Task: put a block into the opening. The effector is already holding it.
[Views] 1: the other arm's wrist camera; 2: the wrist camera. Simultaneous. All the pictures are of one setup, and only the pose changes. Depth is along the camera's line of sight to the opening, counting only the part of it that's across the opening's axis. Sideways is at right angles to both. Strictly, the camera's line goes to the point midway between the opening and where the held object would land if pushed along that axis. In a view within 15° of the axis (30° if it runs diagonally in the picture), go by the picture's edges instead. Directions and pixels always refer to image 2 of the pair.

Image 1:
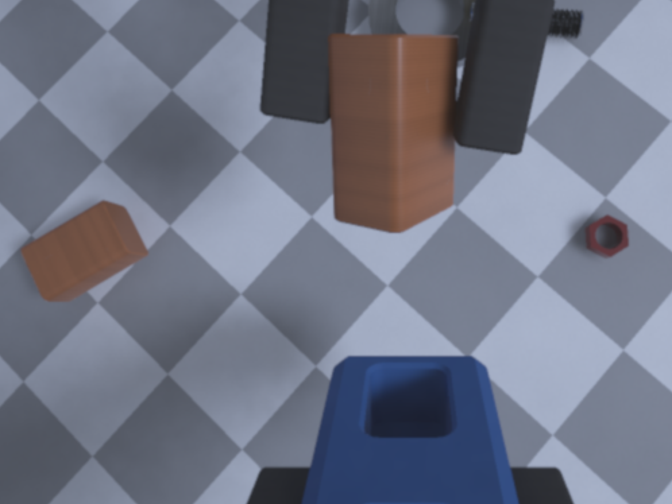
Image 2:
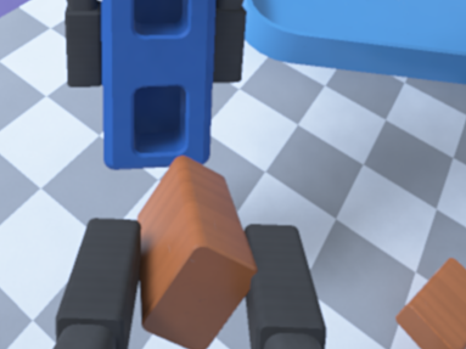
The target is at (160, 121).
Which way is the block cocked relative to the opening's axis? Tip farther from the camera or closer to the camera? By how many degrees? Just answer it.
Farther, 0.1°
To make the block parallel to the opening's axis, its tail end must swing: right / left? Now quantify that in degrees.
Right, 0.4°
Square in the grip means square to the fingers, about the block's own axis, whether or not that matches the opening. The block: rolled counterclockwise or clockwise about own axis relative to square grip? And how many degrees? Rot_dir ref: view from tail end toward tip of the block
Clockwise, 31.6°
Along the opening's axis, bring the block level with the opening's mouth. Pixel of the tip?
(167, 128)

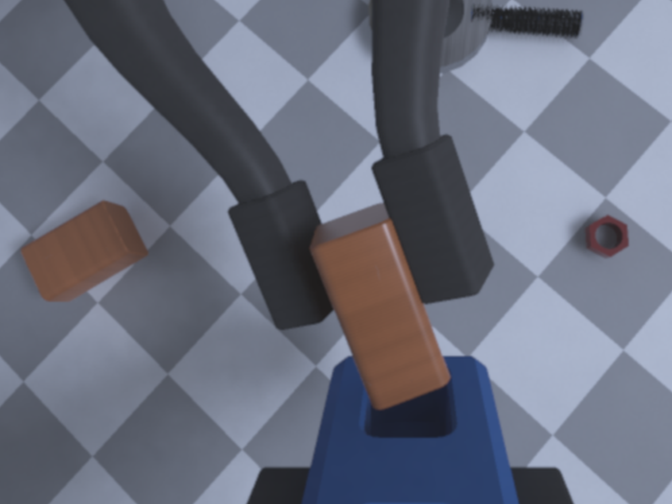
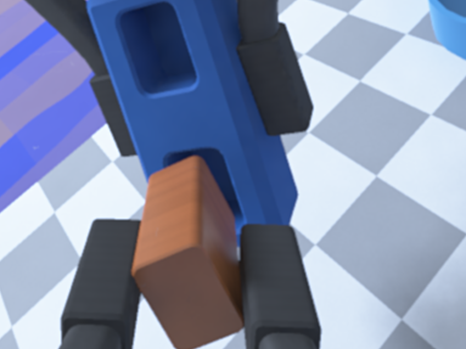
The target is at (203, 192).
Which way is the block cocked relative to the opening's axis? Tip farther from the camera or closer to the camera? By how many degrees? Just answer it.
Farther, 10.4°
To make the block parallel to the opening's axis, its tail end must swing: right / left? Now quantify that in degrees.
Left, 17.3°
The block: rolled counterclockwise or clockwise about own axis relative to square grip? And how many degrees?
Counterclockwise, 27.7°
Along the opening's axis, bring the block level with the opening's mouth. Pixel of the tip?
(201, 184)

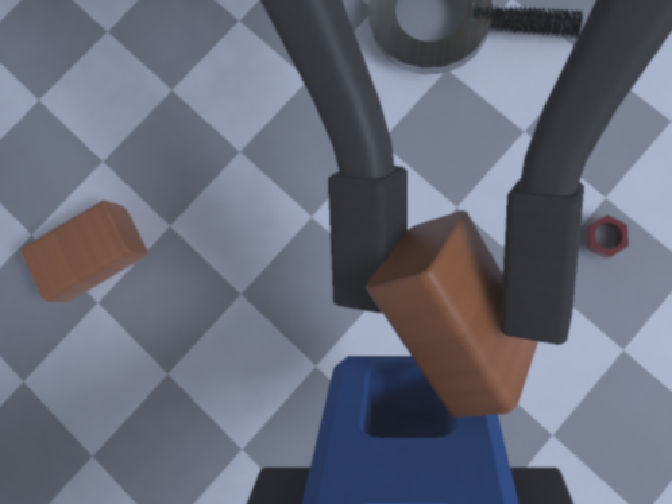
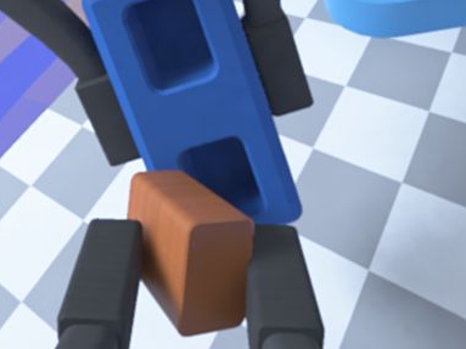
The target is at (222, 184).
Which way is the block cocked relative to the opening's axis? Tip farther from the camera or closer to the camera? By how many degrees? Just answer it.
Farther, 13.6°
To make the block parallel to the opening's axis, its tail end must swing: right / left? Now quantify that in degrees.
Left, 27.0°
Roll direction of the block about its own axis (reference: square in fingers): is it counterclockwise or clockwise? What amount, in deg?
Clockwise, 4.7°
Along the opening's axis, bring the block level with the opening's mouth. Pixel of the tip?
(156, 200)

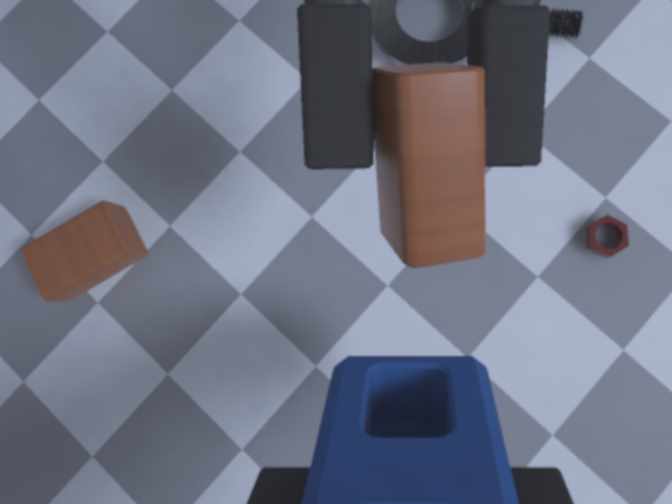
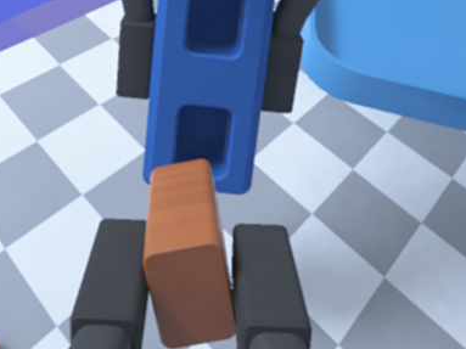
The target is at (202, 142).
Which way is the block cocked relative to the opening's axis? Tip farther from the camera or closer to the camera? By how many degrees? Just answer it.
Farther, 0.1°
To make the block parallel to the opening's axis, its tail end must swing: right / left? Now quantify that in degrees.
Left, 2.8°
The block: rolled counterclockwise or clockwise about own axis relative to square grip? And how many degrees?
Counterclockwise, 11.8°
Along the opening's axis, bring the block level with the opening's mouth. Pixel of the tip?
(189, 141)

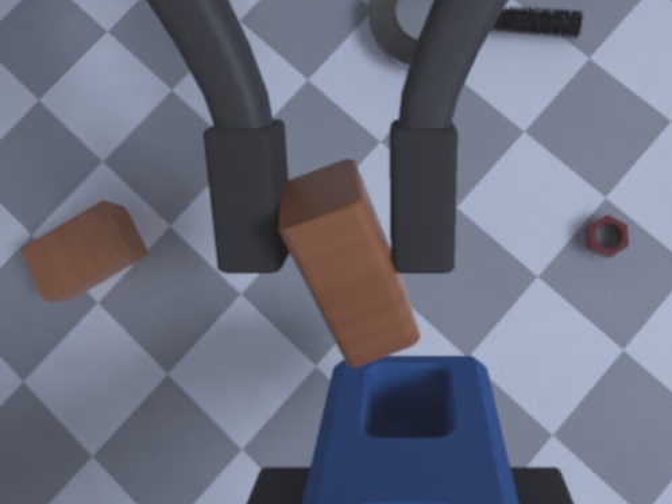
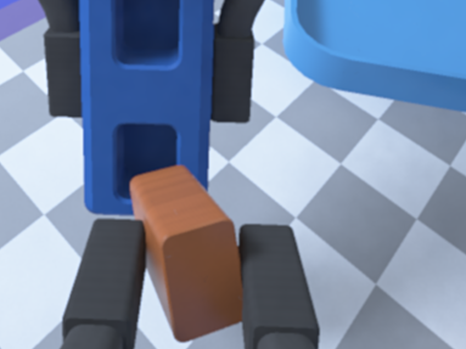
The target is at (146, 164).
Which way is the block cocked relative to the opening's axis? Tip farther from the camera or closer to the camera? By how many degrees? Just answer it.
Farther, 14.5°
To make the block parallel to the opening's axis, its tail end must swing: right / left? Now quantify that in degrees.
Left, 16.0°
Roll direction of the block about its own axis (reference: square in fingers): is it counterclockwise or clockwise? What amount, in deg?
Counterclockwise, 10.4°
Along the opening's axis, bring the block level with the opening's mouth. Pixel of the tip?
(167, 179)

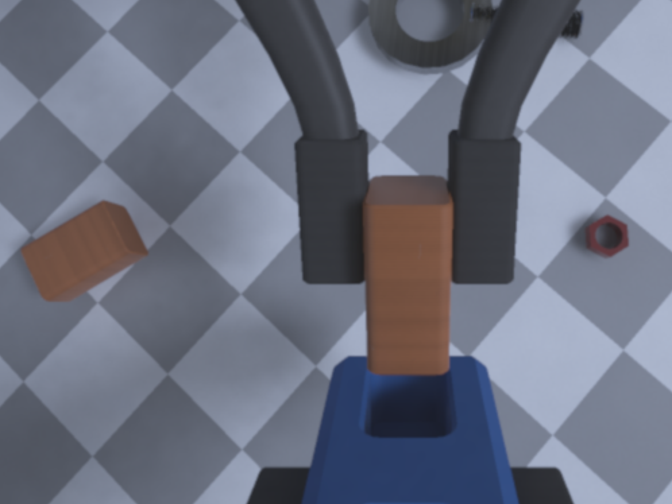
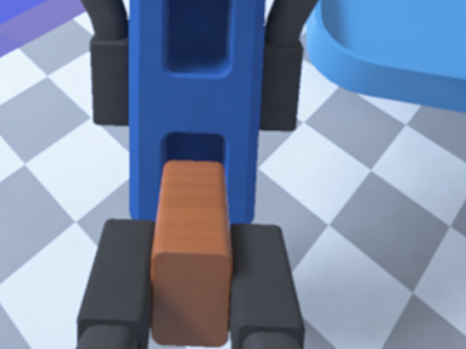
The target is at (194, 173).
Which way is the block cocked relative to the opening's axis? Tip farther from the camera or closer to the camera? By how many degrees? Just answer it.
0.0°
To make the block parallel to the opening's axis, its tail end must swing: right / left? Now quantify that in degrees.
0.0°
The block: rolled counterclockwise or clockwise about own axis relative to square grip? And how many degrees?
0.0°
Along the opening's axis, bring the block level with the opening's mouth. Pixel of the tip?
(194, 173)
